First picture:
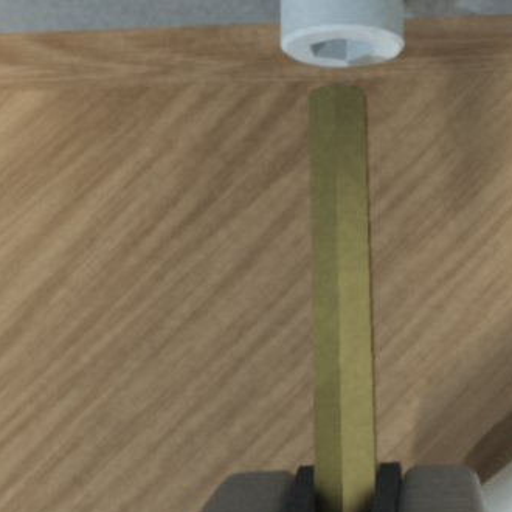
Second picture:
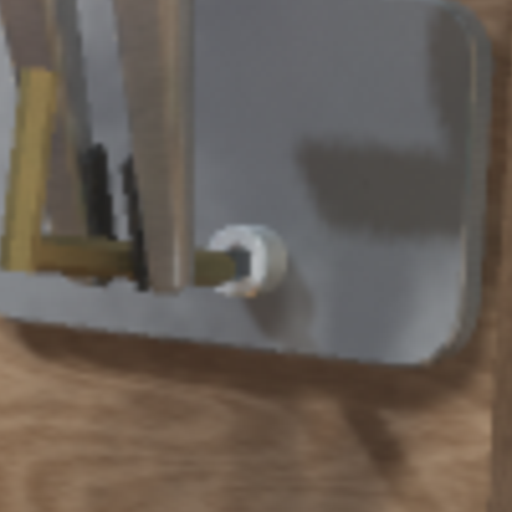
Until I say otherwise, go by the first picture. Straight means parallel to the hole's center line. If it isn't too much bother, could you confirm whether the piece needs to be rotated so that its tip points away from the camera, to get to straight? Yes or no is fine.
No
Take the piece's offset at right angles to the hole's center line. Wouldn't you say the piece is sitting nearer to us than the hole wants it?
No
